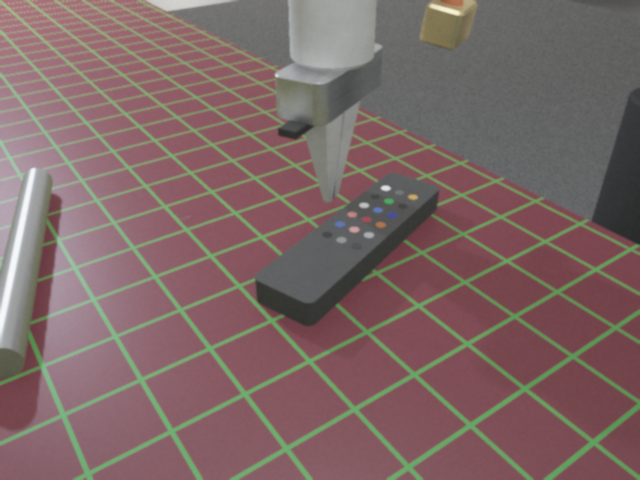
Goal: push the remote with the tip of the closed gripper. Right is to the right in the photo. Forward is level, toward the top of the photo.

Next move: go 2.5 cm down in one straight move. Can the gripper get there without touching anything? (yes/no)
no
